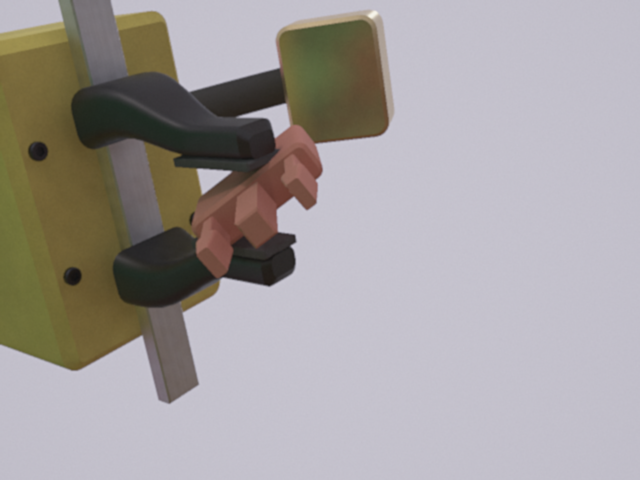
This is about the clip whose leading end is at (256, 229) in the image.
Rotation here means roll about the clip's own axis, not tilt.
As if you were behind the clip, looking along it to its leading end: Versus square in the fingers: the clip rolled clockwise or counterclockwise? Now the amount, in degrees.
clockwise, 28.9°
